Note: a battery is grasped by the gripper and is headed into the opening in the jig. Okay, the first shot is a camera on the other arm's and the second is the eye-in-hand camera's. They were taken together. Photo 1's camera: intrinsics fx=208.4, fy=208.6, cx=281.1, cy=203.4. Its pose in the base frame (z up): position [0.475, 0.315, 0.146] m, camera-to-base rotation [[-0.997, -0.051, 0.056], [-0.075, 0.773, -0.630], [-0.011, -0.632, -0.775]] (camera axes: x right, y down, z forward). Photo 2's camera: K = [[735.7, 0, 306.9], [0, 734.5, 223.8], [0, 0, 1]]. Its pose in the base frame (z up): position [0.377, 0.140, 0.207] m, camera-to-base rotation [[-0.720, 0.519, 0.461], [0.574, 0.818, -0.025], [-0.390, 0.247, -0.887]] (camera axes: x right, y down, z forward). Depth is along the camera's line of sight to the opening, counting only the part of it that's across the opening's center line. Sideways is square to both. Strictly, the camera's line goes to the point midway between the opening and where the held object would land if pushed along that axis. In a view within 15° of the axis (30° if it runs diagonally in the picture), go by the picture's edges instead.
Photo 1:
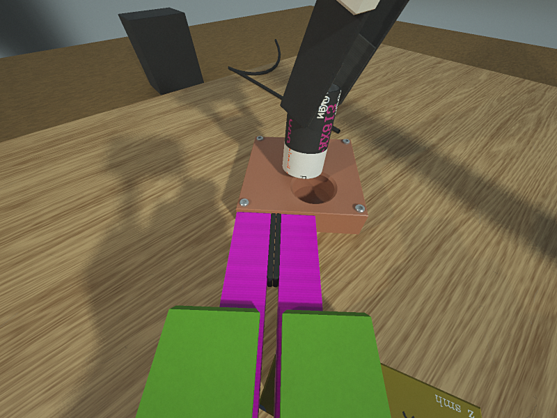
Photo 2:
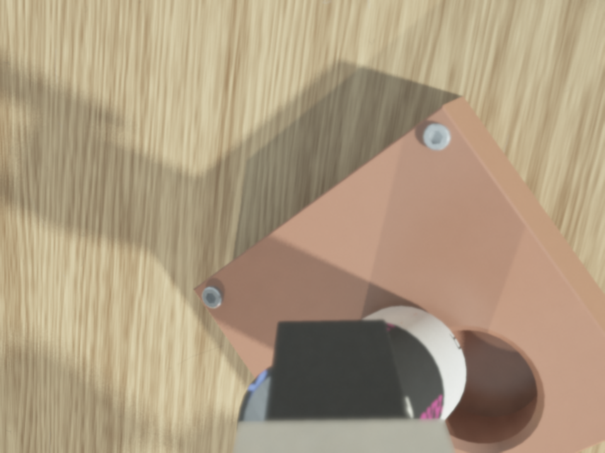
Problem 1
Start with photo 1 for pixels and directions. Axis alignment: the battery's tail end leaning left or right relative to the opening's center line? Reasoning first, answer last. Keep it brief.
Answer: Tip at [302, 167]
30 mm back along its center line: [307, 132]
If it were straight, that would be at [304, 135]
The difference has a component of 2.5 px right
At about 1.38 px/mm, that's 2.5 / 1.38 = 1.8 mm
Its tail end leans asin(1.8 / 30) = 3° that way, so its tip points left
Answer: right
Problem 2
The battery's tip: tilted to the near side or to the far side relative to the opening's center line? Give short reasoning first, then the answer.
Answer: Tip at [302, 167]
30 mm back along its center line: [307, 132]
If it were straight, that would be at [304, 135]
The difference has a component of 4.0 px to the far side
At about 0.78 px/mm, that's 4.0 / 0.78 = 5.1 mm
Its tail end leans asin(5.1 / 30) = 10° that way, so its tip points to the near side
Answer: near side
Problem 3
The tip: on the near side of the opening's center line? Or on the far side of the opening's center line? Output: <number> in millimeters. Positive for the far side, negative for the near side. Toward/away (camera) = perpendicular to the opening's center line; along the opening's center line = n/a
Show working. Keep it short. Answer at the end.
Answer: Photo 1: tip at [302, 167], opening at [313, 185]
Photo 2: tip at [405, 366], opening at [471, 391]
Let g be the gap along the axis, d the offset away from photo 1's camera, and s the offset to the right in photo 1
s ≈ -10.9 mm
In photo 1 it looks 13.7 mm out along the axis: 0.7 g + 0.71 d + 0.03 s = 13.7
In photo 2 it looks 1.6 mm out along the axis: 0.48 g - 0.56 d - 0.67 s = 1.6
Solving: g = 5.2 mm, d = 14.6 mm
Answer: +14.6
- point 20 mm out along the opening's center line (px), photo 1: [316, 166]
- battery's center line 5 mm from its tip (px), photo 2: [399, 371]
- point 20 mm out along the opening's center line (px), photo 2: [456, 427]
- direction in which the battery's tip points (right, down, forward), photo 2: [0.43, -0.07, 0.90]
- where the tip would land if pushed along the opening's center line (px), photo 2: [410, 358]
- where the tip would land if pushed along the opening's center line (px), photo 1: [301, 172]
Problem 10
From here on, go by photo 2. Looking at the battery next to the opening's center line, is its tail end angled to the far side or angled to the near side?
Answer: near side
